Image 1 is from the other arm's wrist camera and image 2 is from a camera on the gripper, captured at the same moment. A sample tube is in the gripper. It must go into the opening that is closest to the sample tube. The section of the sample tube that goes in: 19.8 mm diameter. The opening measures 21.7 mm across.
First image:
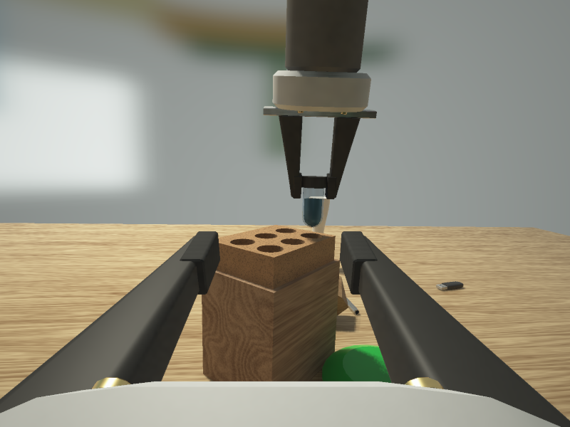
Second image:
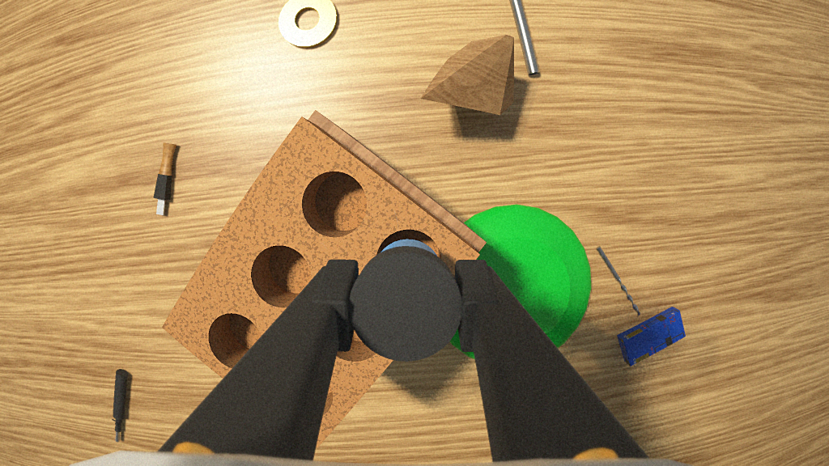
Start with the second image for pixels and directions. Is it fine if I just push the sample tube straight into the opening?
Yes. It's lined up and straight, so guide it straight in.
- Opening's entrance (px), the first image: (311, 235)
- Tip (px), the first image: (312, 227)
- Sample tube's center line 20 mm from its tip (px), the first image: (312, 206)
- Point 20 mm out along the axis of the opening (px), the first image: (312, 215)
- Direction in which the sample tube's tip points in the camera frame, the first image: [-0.03, 0.99, 0.16]
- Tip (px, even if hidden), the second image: (408, 266)
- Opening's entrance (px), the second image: (408, 262)
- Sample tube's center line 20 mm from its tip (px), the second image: (407, 280)
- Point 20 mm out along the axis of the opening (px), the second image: (407, 274)
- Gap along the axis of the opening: 8.5 mm
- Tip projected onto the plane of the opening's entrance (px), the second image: (408, 262)
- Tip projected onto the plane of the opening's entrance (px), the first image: (311, 235)
